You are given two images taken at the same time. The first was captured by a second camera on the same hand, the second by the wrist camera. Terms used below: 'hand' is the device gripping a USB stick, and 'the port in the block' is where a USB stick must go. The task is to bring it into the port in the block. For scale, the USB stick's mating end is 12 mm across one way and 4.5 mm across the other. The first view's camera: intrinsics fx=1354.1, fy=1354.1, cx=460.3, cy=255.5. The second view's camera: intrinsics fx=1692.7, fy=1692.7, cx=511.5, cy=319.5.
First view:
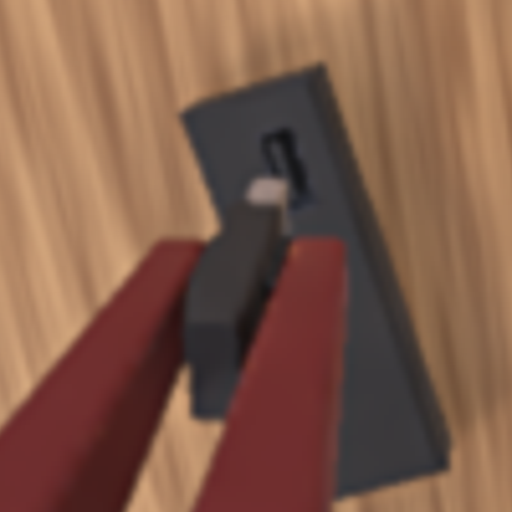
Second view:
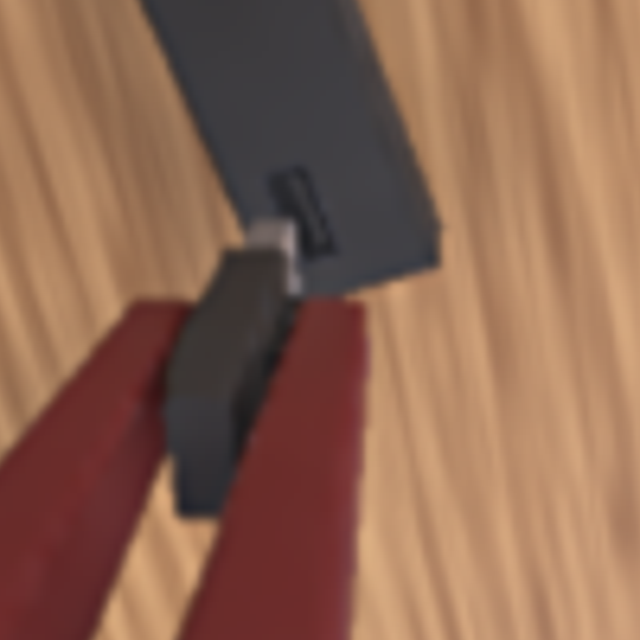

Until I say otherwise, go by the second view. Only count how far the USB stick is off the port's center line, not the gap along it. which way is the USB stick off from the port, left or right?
left

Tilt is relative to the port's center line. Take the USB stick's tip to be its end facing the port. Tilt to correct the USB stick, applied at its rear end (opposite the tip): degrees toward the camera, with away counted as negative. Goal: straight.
-6°

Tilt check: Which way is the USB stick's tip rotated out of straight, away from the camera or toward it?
The tip is rotated 6° away from the camera.

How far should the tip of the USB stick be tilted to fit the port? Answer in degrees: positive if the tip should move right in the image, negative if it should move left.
-3°

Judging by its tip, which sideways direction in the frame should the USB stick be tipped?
Left

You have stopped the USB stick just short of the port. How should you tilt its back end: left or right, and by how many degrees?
Right, 3°

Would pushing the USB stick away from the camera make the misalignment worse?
No

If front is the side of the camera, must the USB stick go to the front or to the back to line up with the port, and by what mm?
To the back, 2.5 mm.

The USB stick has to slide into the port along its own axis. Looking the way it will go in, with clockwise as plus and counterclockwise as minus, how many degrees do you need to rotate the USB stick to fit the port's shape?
-18°

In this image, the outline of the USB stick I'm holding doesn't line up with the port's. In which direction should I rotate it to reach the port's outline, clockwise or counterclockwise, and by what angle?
Counterclockwise, 18°.
